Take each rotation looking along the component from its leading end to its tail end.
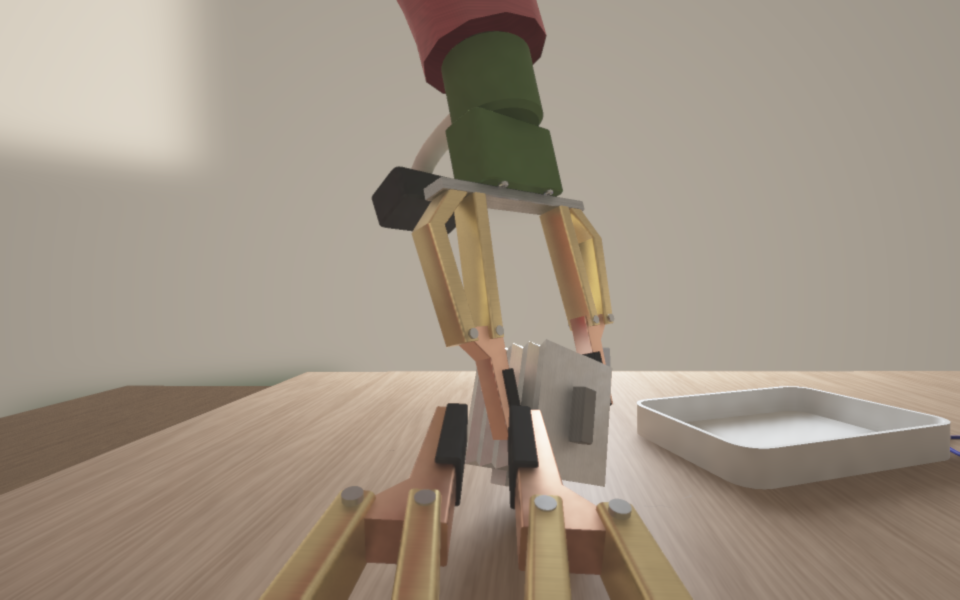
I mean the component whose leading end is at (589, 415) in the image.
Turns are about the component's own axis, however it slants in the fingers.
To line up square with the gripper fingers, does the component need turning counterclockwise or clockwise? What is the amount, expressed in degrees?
22° counterclockwise

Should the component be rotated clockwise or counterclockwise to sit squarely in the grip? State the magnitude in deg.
22° counterclockwise
